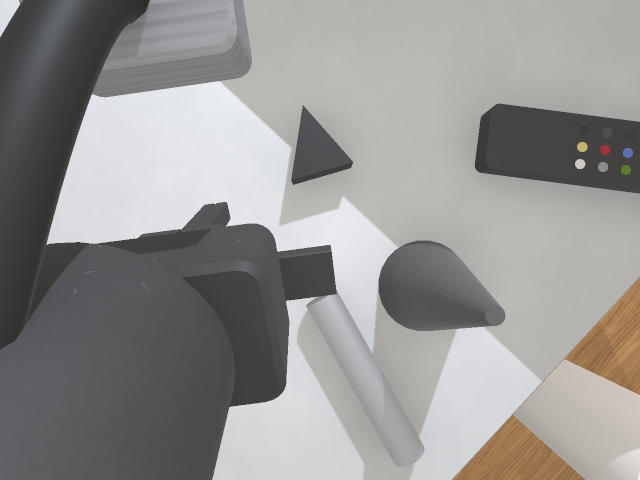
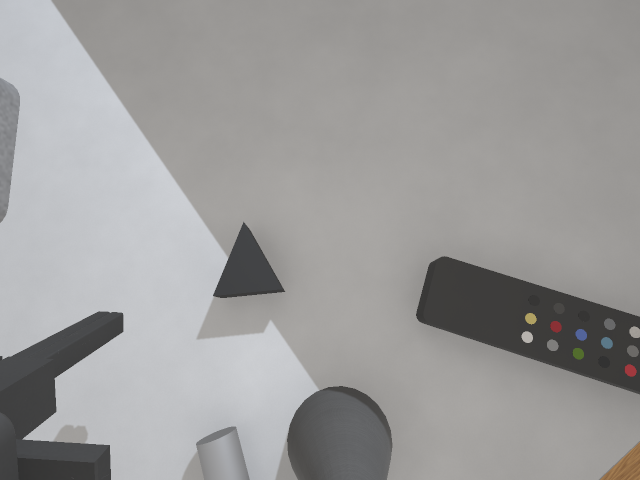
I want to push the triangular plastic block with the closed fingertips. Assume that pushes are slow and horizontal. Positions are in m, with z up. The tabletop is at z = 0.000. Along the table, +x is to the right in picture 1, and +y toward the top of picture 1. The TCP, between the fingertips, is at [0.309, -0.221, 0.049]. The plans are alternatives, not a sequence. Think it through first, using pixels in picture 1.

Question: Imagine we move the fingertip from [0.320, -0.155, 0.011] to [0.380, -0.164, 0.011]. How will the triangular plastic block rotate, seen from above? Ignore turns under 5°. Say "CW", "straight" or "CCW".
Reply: Center of mass: [315, 152]
Path: [247, 123] to [331, 136]
Looking along the push, its line passes 0.013 m left of the center of mass.
Pushing on the left turns it clockwise.
Answer: CW

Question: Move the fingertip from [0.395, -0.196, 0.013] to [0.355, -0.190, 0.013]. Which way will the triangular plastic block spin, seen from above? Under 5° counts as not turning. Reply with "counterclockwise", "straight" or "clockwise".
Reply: Center of mass: [315, 152]
Path: [352, 180] to [296, 171]
Looking along the push, its line passes 0.016 m left of the center of mass.
Pushing on the left turns it clockwise.
Answer: clockwise

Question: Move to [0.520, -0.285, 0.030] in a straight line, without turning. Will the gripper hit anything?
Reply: Path of the gripper's tip: [217, 211] to [543, 310]
Height above the table: 0.049 m to 0.030 m
After 0.117 m, a finger hits the cone at [464, 311].
Answer: Yes

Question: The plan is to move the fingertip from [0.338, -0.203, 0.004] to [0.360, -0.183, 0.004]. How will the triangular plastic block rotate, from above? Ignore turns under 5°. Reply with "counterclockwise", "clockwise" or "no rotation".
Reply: Center of mass: [315, 152]
Path: [273, 191] to [303, 164]
The line of the push goes through the center of mass.
The fingertip meets that side 50° from head-on, so it slides along it, and the force ends up right of the center of mass.
That turns it counterclockwise.
Answer: counterclockwise

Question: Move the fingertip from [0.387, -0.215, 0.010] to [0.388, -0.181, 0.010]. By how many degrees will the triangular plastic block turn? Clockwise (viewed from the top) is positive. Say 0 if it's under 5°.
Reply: Center of mass: [315, 152]
Path: [341, 208] to [343, 160]
Looking along the push, its line passes 0.020 m right of the center of mass.
Pushing on the right turns it counterclockwise.
Answer: -21
